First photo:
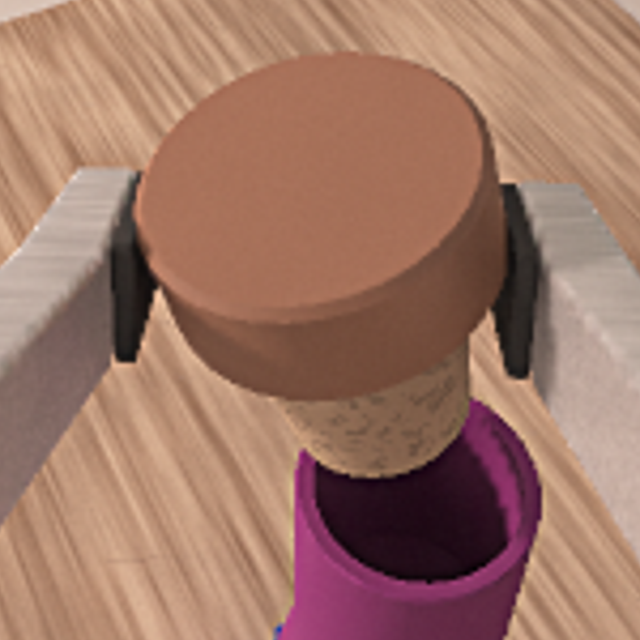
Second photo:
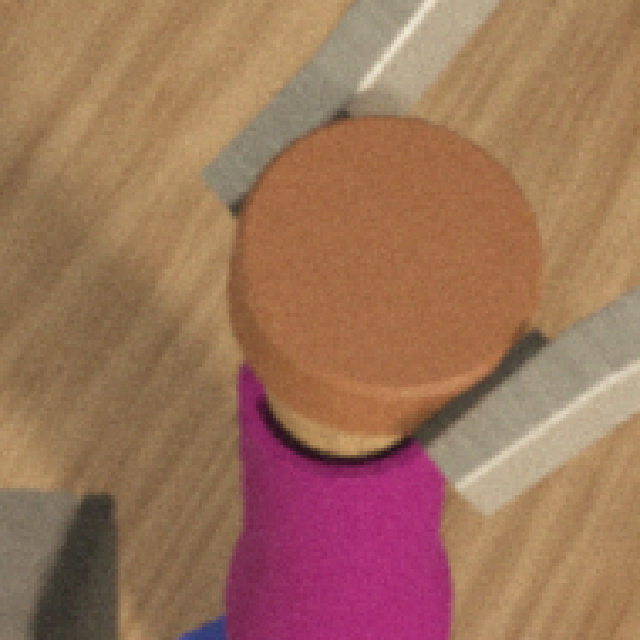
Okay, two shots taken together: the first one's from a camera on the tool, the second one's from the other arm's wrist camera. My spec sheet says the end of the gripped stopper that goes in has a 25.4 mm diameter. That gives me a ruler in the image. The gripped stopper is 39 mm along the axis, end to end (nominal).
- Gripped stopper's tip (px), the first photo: (378, 395)
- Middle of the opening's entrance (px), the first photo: (417, 483)
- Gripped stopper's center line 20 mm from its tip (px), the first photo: (345, 289)
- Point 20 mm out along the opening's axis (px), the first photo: (430, 392)
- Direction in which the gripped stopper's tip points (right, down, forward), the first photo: [0.26, 0.69, 0.68]
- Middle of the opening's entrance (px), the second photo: (346, 386)
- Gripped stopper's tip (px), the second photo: (346, 376)
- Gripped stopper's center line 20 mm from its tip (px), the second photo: (367, 315)
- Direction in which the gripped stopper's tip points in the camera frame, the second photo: [-0.09, 0.33, 0.94]
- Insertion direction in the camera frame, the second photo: [0.03, 0.51, 0.86]
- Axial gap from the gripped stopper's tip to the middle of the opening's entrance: 13 mm
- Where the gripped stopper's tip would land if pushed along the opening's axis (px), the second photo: (344, 428)
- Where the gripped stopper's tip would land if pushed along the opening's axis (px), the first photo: (373, 452)

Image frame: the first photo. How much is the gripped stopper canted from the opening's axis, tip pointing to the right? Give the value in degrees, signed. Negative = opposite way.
13

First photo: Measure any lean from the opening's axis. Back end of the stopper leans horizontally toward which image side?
Left

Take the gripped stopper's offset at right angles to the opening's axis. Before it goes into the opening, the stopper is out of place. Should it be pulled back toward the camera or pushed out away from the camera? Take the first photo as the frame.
Pulled back

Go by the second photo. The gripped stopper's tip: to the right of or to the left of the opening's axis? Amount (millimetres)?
0 mm
